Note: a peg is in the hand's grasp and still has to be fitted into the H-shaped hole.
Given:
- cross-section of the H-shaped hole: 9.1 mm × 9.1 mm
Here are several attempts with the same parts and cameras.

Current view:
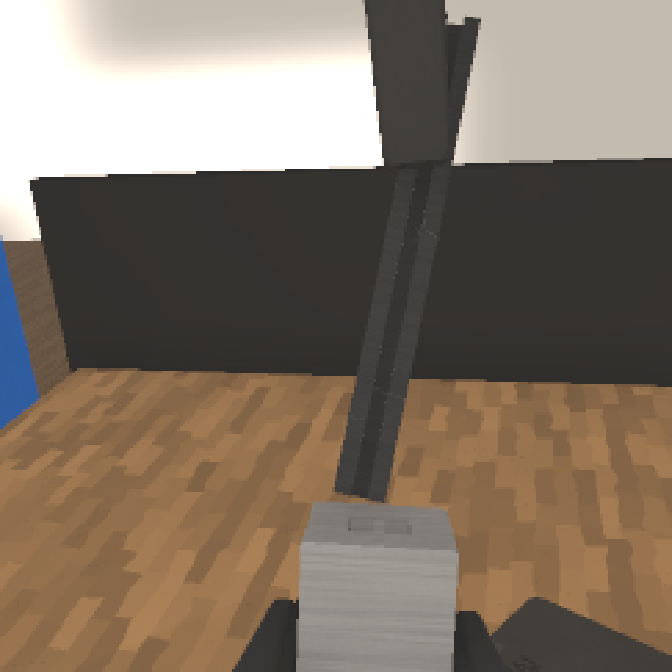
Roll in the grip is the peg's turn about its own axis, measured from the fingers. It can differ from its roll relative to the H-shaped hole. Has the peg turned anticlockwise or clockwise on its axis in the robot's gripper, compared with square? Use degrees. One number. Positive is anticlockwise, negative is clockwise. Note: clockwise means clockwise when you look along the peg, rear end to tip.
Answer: -1
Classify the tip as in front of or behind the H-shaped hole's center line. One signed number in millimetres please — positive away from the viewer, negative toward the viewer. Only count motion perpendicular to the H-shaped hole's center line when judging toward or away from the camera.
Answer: 2.5
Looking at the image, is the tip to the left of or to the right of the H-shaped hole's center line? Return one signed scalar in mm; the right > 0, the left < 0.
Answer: -3.4
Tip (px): (359, 497)

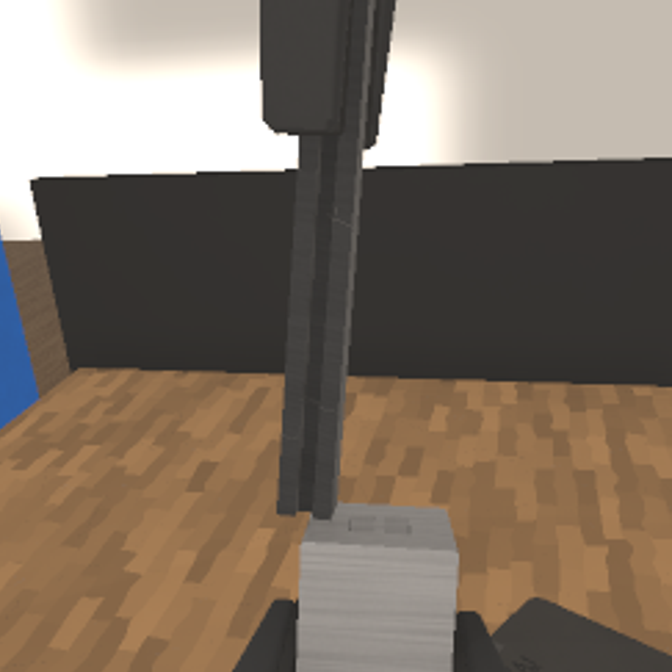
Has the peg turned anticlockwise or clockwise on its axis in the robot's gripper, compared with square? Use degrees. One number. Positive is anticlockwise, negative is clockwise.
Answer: 13
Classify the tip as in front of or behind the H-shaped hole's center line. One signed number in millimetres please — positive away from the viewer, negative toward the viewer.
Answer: -1.8
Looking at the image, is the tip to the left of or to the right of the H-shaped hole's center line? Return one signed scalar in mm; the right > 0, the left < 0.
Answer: -10.9
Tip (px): (307, 509)

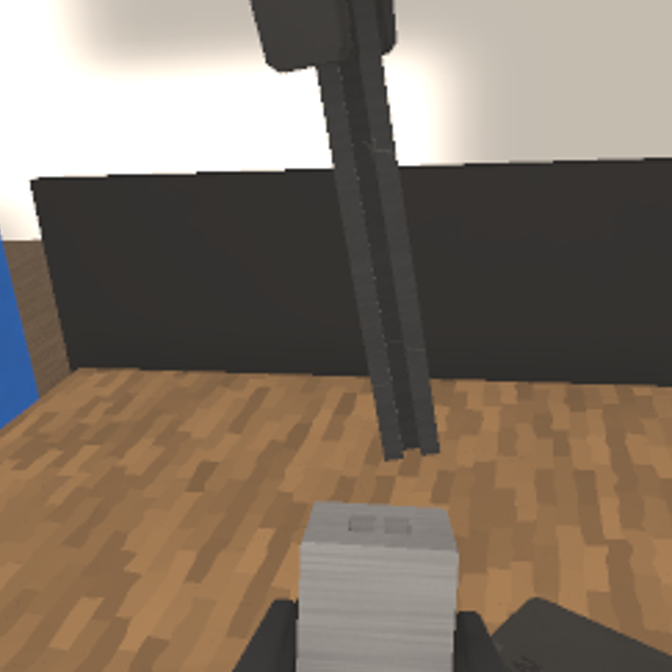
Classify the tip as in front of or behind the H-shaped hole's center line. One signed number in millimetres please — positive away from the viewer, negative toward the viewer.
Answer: -1.8
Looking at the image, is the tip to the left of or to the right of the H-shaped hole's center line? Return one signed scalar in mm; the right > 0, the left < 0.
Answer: 4.0
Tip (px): (411, 445)

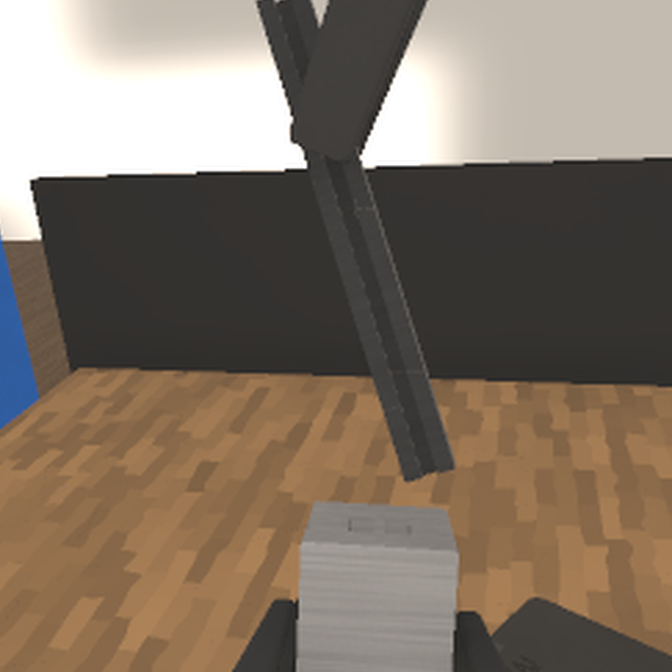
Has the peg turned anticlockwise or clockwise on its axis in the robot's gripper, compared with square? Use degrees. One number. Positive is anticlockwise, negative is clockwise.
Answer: 0
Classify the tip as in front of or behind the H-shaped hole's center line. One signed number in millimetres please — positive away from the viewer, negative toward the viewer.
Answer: 7.0
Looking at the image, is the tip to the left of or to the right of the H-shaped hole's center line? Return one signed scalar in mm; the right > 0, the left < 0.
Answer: 7.4
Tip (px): (430, 472)

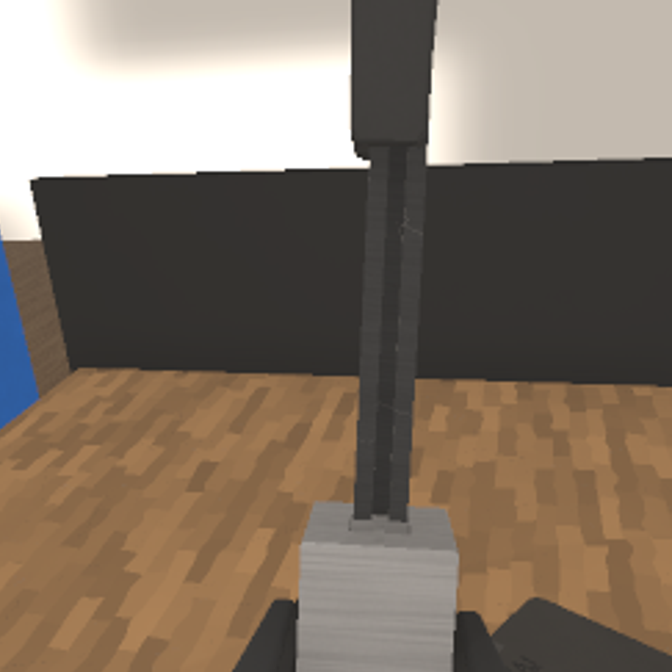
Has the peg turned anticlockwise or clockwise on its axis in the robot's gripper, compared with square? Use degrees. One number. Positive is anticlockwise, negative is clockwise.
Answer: 0
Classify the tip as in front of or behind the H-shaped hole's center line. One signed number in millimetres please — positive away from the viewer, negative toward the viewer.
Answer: 0.0
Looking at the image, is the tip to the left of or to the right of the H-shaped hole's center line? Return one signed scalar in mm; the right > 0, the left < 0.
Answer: 0.0
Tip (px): (380, 512)

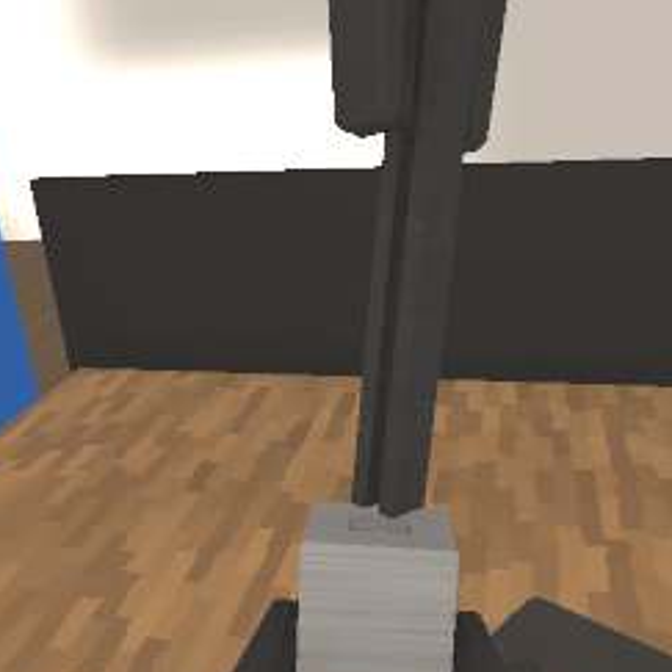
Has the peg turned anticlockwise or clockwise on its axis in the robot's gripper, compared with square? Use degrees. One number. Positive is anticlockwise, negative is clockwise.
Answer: 10
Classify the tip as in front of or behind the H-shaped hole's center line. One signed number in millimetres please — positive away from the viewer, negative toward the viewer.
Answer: 0.8
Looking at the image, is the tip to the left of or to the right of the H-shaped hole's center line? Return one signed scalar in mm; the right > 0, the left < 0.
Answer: 1.0
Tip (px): (387, 505)

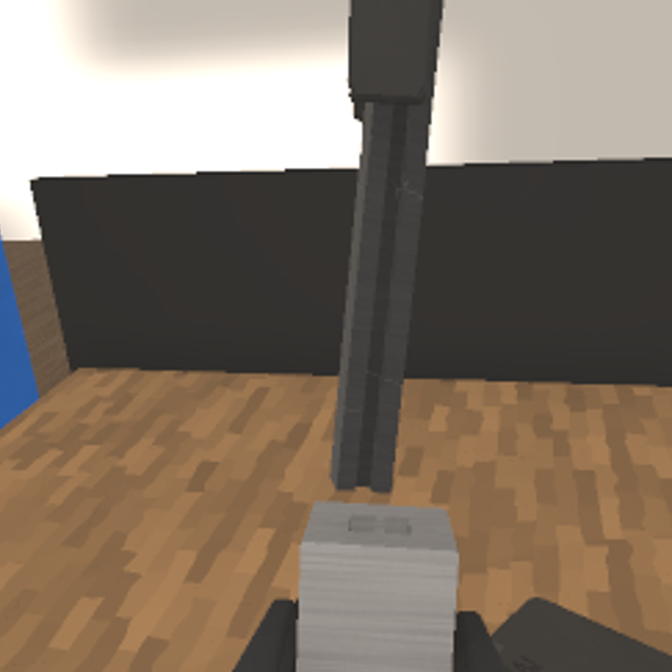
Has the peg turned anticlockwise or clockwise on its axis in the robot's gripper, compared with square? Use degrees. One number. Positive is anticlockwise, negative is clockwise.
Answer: 11
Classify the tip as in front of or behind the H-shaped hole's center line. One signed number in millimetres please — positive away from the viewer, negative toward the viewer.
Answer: -2.8
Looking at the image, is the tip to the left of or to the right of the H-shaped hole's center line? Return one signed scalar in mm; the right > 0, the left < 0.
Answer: -3.3
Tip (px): (359, 484)

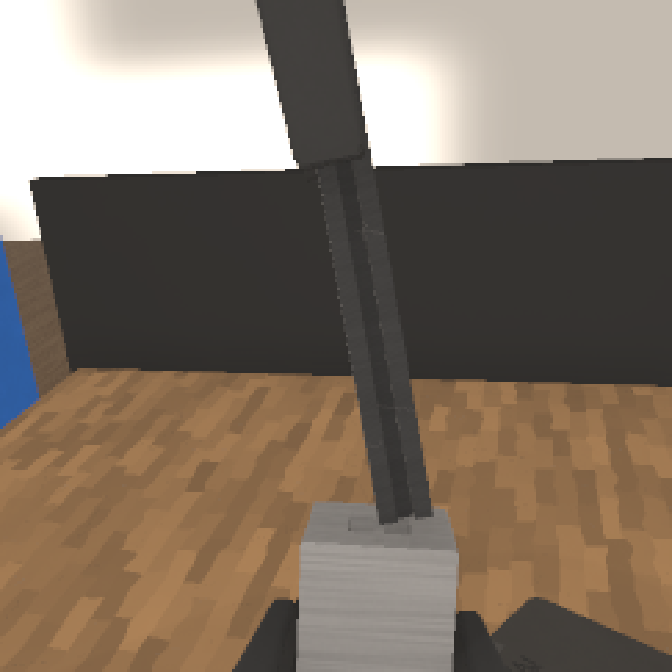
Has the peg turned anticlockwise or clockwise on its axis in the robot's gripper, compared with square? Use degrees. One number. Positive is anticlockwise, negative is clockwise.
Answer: 4
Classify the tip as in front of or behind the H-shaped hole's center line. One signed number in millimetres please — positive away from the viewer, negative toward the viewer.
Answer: -0.5
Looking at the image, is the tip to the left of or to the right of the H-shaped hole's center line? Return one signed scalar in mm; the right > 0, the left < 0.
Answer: 3.7
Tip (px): (404, 515)
